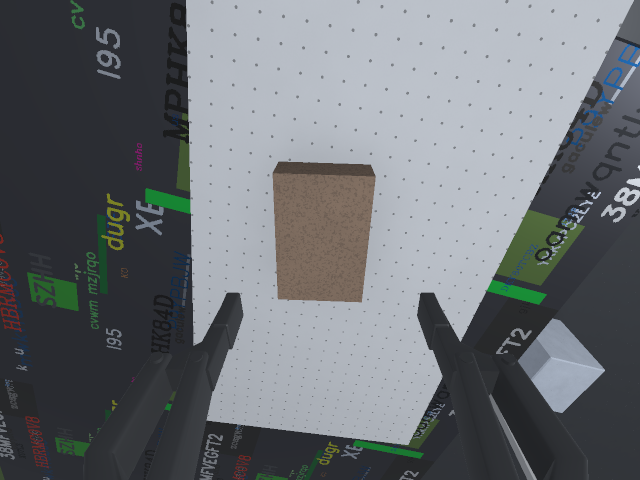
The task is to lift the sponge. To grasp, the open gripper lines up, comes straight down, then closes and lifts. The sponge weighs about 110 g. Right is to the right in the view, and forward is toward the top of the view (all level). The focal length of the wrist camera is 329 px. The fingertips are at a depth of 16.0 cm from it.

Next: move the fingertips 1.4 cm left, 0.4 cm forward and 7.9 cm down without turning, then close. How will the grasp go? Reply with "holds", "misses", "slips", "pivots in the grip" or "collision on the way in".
holds
